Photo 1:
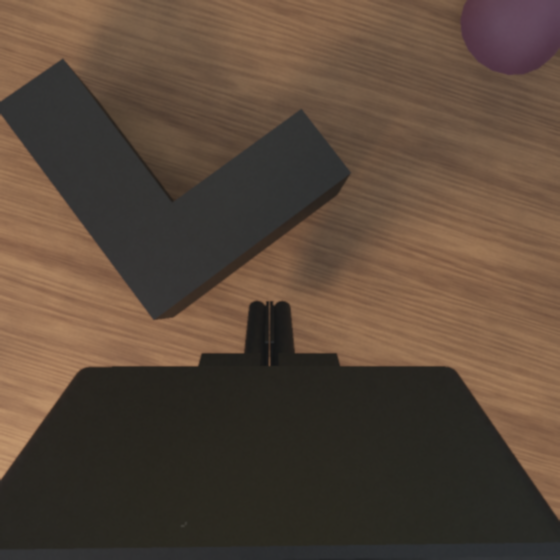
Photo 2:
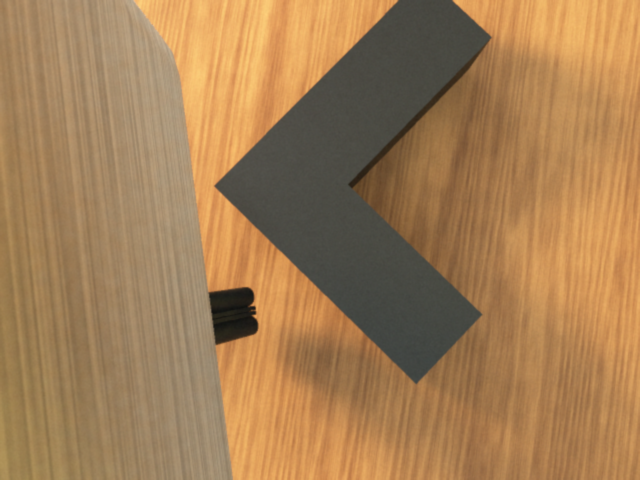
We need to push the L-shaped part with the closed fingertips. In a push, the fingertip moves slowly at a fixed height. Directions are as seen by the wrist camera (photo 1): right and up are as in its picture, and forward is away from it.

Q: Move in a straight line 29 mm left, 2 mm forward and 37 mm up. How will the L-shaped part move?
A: It slides along with almost no turn.

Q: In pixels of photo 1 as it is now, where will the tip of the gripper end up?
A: (194, 227)

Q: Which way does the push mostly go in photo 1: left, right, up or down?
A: up

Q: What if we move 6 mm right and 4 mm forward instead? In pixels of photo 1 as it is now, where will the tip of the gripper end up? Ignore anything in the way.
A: (284, 322)
